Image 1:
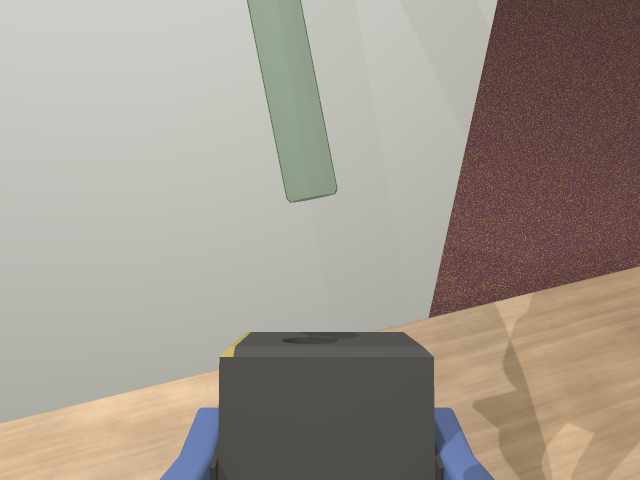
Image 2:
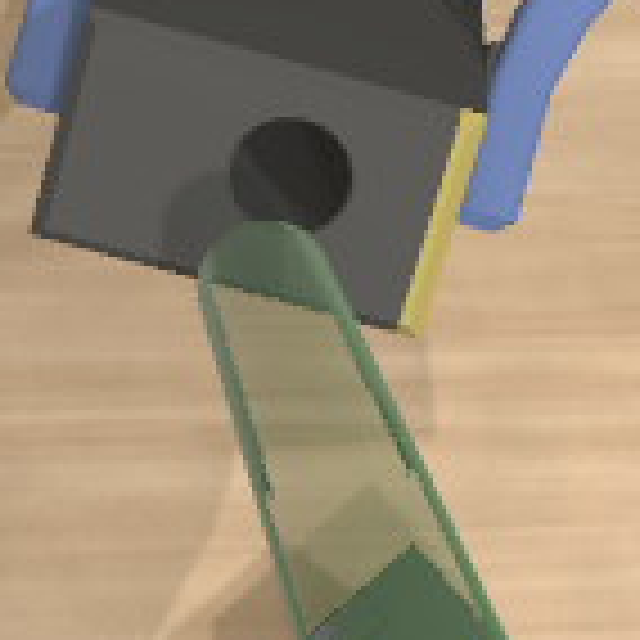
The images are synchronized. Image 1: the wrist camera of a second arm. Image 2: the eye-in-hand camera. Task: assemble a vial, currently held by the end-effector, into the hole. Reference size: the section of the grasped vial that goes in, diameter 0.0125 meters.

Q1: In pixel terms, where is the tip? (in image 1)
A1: (312, 198)
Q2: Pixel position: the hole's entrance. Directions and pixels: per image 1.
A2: (310, 339)
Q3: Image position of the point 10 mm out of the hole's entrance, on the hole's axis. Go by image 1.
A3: (310, 297)
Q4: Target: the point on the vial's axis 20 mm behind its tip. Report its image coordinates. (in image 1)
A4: (296, 115)
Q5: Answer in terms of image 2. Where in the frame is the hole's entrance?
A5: (289, 178)
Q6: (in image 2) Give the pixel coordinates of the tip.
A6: (262, 280)
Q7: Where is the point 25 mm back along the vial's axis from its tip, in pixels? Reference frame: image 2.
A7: (300, 380)
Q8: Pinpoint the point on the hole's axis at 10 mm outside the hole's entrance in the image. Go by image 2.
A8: (282, 209)
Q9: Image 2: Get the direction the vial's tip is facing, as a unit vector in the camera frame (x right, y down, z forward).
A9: [-0.21, -0.19, 0.96]
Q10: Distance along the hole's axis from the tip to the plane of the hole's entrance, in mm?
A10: 33.6 mm
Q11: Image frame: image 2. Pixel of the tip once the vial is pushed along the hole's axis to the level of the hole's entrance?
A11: (289, 163)
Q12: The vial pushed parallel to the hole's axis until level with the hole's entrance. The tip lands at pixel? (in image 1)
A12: (312, 340)
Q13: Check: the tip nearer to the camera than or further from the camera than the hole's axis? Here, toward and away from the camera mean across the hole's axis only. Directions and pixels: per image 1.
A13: nearer
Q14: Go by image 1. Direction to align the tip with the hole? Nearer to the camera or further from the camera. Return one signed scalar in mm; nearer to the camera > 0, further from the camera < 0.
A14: -1.6
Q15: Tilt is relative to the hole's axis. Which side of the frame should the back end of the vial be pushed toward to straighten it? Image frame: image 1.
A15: Right
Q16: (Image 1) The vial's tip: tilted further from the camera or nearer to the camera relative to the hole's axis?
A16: further
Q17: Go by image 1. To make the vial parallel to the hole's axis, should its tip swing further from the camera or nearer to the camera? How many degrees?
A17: 5° nearer
